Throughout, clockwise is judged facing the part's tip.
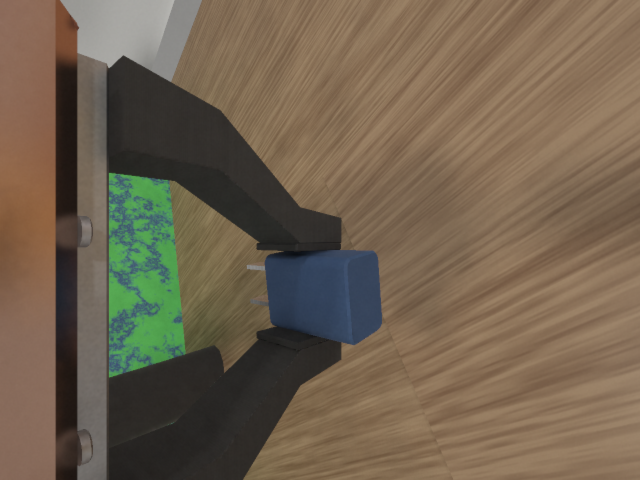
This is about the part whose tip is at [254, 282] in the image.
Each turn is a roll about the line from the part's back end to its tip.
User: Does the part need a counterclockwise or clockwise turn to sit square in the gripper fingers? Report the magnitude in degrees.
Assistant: Counterclockwise, 7 degrees
